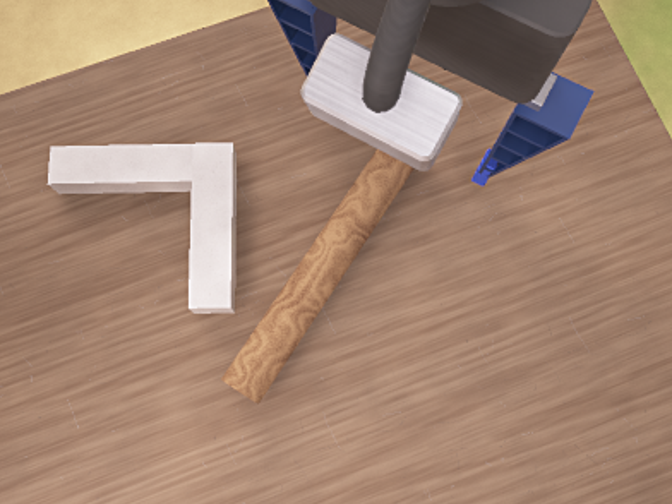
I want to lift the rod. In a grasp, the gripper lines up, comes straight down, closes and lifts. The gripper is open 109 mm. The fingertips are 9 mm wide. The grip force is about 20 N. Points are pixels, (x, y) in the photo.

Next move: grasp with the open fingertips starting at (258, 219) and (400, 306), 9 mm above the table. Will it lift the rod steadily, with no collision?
Yes
